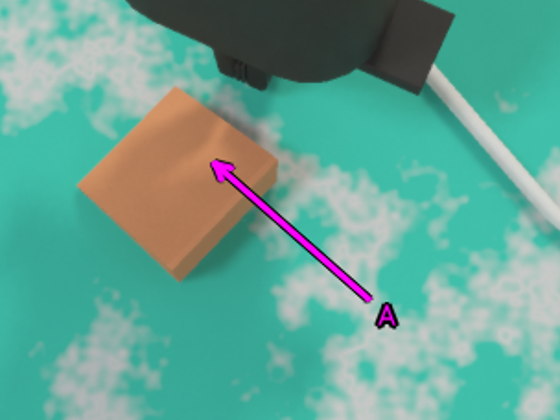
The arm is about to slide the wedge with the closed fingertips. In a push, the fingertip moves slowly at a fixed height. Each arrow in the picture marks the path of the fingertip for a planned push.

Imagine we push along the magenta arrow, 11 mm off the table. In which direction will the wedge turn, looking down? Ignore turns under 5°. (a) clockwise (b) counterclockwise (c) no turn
b
